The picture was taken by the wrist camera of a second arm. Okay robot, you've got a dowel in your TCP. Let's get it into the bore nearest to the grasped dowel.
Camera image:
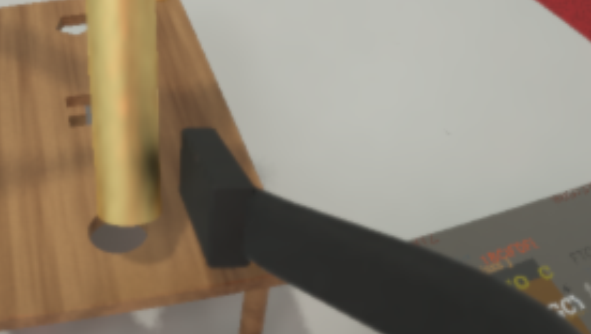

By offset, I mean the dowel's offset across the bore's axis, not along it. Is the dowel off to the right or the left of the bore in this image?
The right

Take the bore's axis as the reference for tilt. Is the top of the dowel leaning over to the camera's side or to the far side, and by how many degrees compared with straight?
To the far side, 22.2 degrees.

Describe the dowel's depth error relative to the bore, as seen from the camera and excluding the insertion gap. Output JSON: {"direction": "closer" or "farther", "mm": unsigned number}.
{"direction": "closer", "mm": 5.8}

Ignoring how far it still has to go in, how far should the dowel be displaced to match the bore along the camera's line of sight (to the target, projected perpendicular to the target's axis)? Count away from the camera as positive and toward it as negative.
+5.8 mm

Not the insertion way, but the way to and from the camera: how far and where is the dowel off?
5.8 mm too close to the camera
